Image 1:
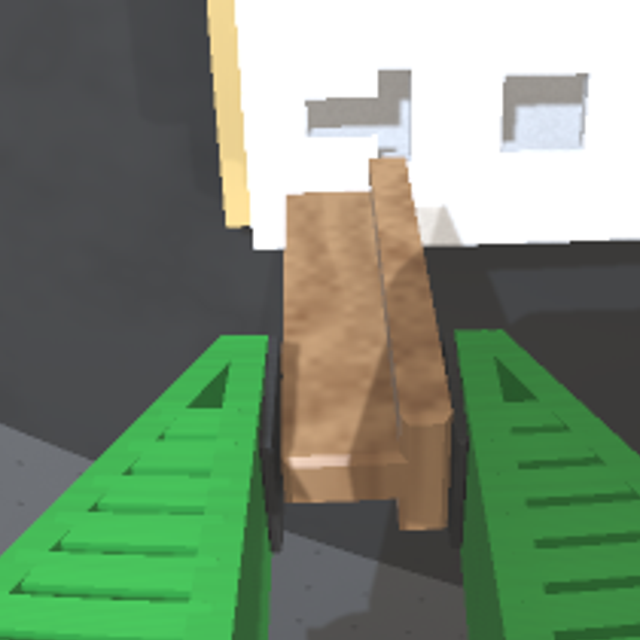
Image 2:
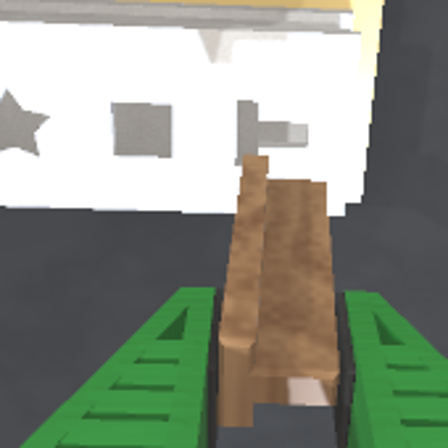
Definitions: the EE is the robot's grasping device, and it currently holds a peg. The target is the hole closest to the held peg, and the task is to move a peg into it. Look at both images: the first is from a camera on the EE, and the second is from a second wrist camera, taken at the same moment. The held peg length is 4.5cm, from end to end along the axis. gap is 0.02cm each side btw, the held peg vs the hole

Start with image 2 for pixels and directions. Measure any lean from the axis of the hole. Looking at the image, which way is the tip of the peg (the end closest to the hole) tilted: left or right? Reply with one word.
right
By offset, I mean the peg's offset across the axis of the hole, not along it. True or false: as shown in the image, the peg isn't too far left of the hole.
True
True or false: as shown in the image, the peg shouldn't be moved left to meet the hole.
False
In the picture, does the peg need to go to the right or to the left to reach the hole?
It needs to go to the left.
